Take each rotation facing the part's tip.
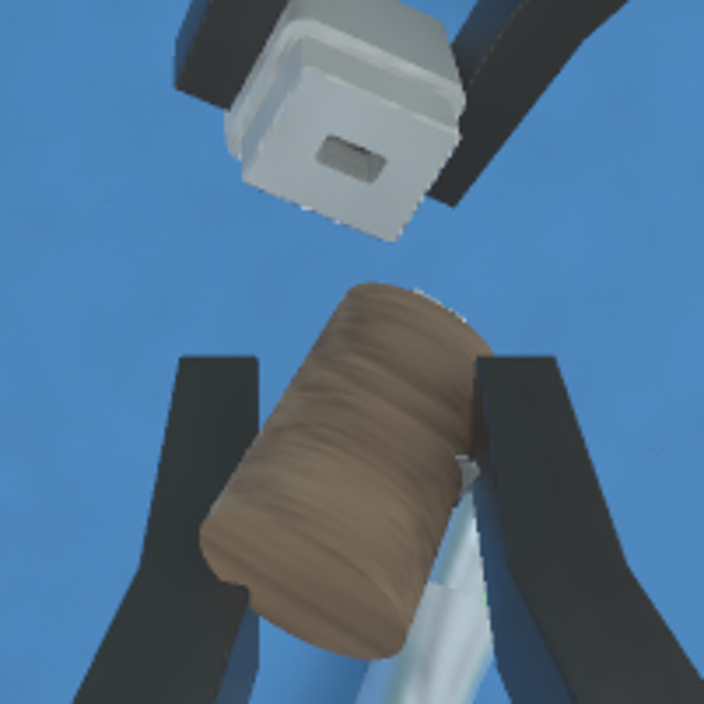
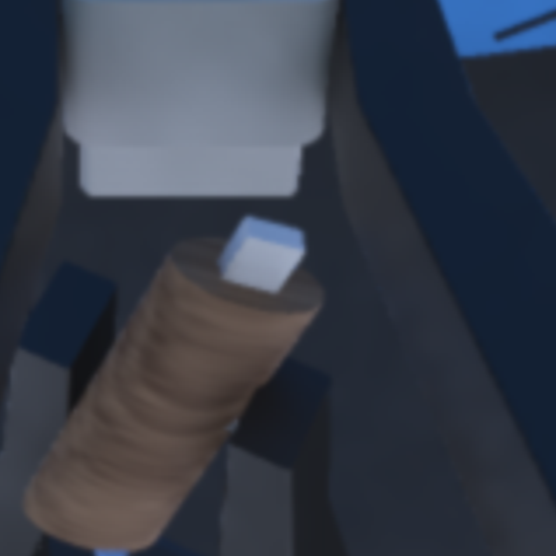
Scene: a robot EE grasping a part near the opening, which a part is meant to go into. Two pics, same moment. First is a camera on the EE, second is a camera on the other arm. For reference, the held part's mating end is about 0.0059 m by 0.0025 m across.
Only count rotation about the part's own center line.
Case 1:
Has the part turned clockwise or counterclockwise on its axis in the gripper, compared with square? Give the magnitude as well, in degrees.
counterclockwise, 27.8 degrees
